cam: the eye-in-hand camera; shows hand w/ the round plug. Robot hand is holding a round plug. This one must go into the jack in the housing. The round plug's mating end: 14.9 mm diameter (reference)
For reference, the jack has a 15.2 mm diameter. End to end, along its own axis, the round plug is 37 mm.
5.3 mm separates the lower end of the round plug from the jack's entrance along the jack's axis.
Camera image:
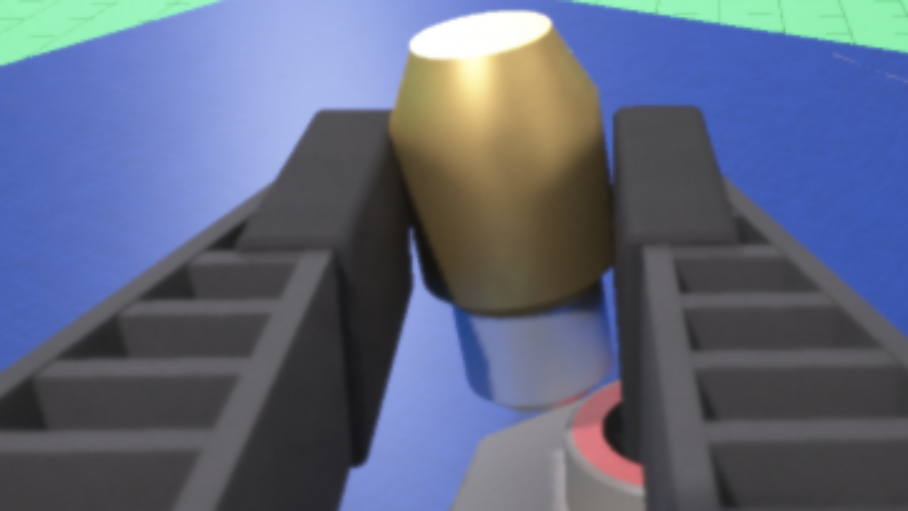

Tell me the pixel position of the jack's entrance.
(675, 428)
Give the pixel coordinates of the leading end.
(544, 383)
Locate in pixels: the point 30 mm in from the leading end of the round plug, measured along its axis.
(493, 104)
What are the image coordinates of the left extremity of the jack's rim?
(601, 428)
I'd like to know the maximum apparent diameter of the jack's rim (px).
148 px
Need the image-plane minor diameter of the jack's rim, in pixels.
83 px
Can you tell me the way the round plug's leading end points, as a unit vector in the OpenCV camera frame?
[0.14, 0.91, 0.40]
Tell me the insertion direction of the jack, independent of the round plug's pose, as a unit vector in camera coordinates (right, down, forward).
[0.00, 0.92, 0.40]
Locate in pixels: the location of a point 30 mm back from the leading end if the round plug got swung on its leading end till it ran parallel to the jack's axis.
(536, 100)
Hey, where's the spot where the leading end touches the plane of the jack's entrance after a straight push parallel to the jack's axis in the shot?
(545, 427)
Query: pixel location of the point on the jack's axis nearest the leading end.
(676, 384)
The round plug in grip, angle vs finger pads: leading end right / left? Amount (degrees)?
right, 7.6 degrees
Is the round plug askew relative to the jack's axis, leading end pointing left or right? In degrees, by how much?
right, 7.6 degrees
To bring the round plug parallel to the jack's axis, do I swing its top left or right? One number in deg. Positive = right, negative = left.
7.6
